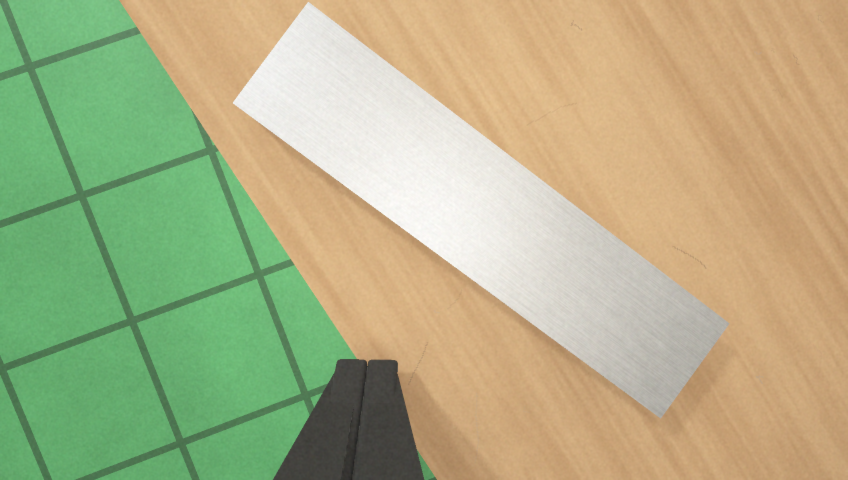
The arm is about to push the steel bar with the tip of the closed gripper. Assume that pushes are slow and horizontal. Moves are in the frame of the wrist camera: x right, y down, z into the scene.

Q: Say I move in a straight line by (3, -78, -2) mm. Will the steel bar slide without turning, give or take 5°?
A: No

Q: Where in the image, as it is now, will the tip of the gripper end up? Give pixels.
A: (376, 93)
